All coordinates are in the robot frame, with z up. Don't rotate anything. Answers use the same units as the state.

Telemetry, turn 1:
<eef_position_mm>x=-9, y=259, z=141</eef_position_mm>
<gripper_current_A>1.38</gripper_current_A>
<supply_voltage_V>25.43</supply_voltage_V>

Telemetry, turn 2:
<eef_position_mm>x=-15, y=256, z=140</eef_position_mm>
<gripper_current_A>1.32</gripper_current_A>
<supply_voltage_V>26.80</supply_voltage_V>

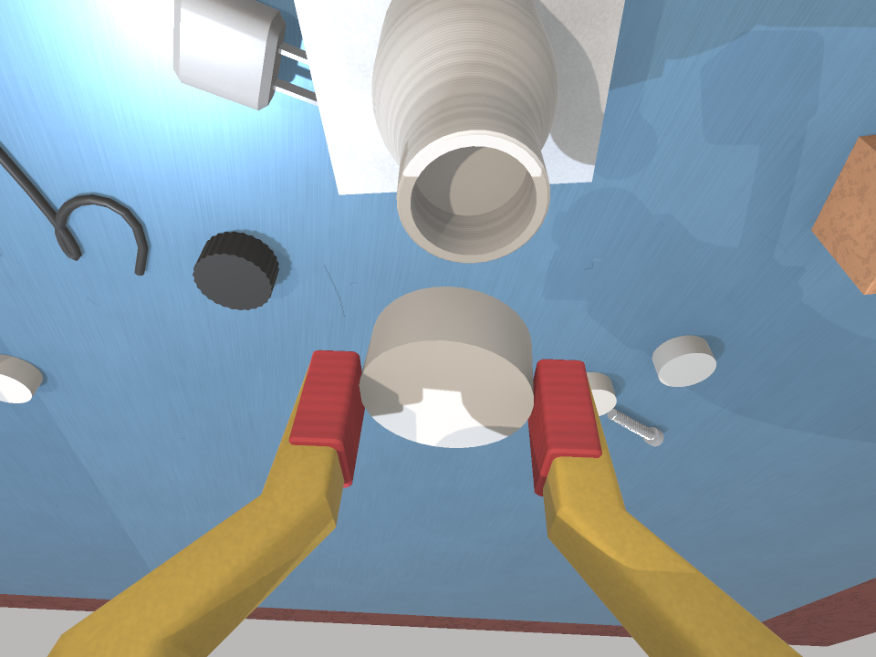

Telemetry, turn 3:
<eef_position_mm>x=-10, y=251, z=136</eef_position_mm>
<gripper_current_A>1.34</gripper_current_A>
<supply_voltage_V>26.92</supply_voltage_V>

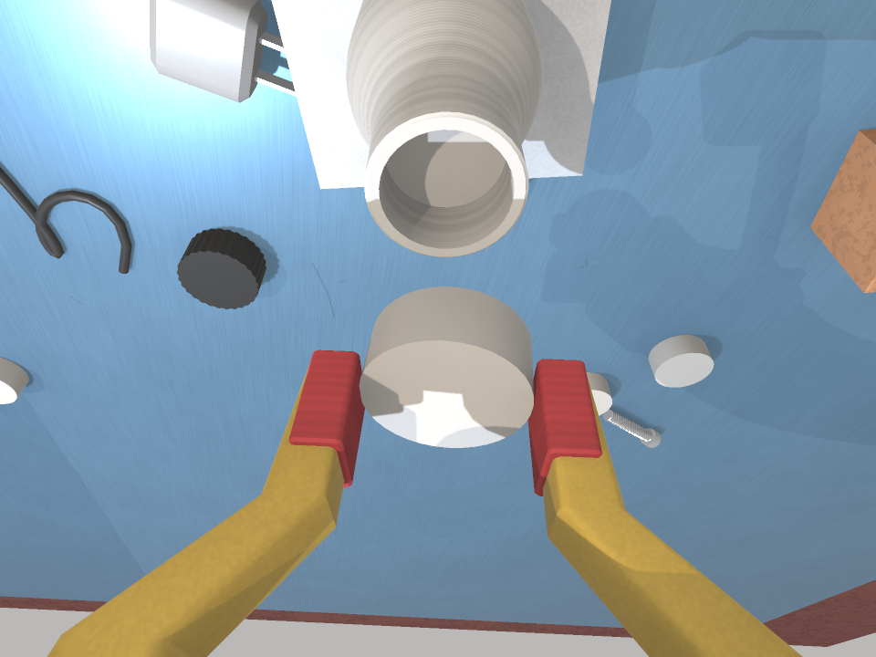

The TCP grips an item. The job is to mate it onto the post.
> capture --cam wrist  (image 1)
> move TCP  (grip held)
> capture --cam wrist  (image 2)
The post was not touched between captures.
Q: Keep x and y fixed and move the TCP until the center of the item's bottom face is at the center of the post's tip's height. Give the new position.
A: x=-10, y=251, z=134

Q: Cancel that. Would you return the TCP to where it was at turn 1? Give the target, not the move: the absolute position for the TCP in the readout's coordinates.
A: x=-9, y=259, z=141

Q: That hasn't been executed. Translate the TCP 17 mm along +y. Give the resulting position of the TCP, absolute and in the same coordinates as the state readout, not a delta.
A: x=-10, y=268, z=136
